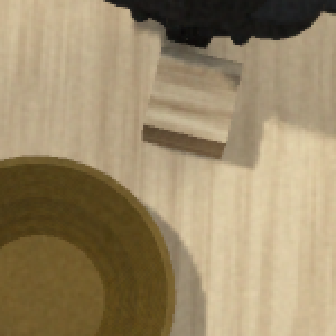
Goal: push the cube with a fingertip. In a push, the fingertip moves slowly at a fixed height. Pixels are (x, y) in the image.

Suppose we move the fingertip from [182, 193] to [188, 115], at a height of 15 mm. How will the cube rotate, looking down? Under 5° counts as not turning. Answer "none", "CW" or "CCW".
none
